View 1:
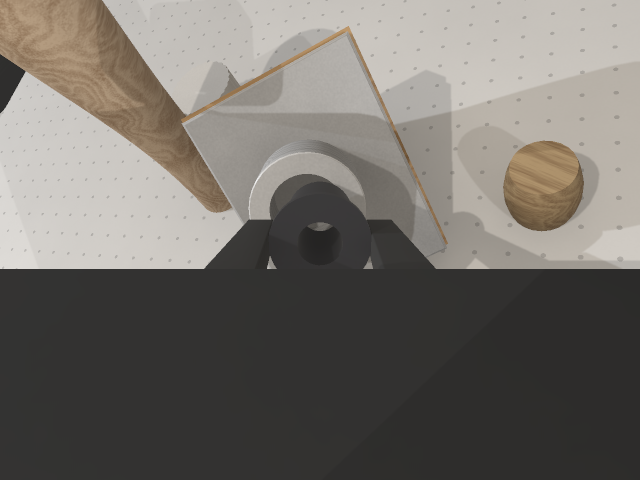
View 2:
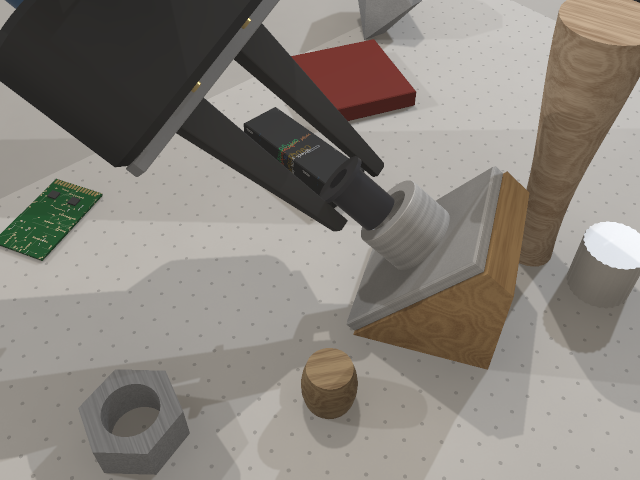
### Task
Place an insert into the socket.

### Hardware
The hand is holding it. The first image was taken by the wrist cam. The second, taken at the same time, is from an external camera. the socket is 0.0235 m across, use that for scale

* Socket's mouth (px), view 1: (307, 211)
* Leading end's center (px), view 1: (320, 212)
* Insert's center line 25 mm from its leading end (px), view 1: (320, 242)
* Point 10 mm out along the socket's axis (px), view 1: (306, 221)
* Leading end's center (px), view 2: (379, 213)
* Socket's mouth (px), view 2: (386, 210)
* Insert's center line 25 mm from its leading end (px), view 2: (340, 180)
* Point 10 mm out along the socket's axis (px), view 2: (371, 196)
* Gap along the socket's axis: 2.1 mm
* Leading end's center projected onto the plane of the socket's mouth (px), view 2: (382, 216)
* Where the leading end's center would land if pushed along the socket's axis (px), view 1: (320, 210)
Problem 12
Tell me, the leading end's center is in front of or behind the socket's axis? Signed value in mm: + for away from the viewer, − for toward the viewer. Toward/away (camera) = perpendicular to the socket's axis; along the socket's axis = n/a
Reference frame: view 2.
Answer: -1.4
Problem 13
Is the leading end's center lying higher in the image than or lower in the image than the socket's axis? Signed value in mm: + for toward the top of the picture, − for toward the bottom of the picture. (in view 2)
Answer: -3.6
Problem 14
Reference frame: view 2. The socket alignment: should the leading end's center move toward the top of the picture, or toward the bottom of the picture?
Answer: Up
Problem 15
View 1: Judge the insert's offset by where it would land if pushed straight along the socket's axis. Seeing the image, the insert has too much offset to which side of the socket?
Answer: The right
